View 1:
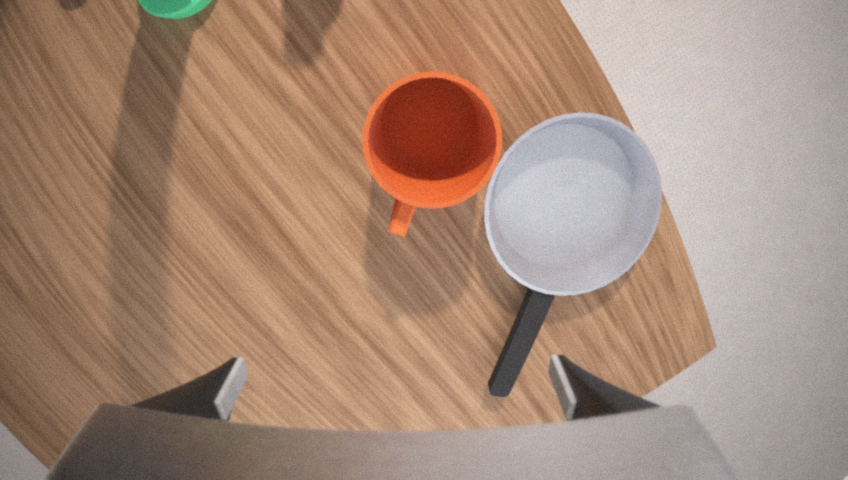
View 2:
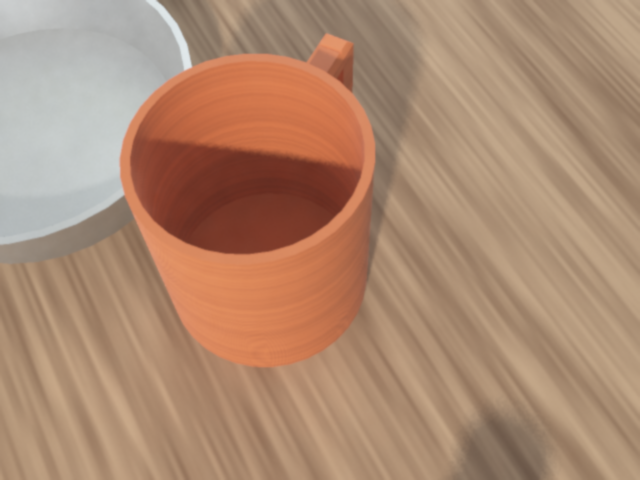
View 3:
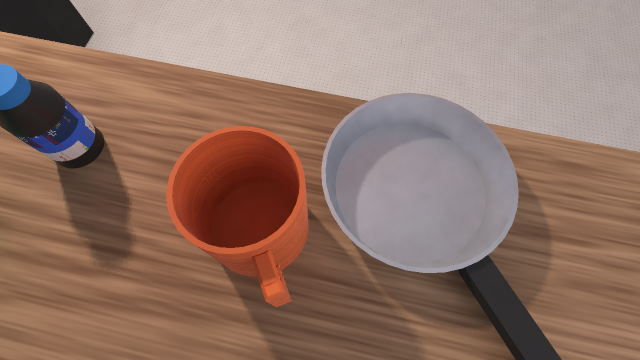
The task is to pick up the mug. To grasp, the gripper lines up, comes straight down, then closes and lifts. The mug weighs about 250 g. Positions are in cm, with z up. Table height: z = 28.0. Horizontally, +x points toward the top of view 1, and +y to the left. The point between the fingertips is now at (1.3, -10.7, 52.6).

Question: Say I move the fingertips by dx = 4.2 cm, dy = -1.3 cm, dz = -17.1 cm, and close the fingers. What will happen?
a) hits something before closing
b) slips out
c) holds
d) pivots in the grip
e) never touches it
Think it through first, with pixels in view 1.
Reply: Open fingertips: (350, 147) and (503, 144)
Their height above the table: 7.5 cm
Way in: clear.
The fingers overlap it by 1.8 cm from their tips.
Width at the pads: 8.4 cm
Once gripped, the pads press on it head-on.
Weight: about 250 g
Center of mass: (427, 137), 0.2 cm horizontally from the middle of where it's gripped
The pads can hold that.
Answer: c

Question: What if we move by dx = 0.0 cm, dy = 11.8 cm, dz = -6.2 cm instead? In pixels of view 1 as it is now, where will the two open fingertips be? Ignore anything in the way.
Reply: (100, 275) and (257, 277)

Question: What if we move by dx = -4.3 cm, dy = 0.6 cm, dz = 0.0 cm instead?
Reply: (259, 447) and (515, 449)
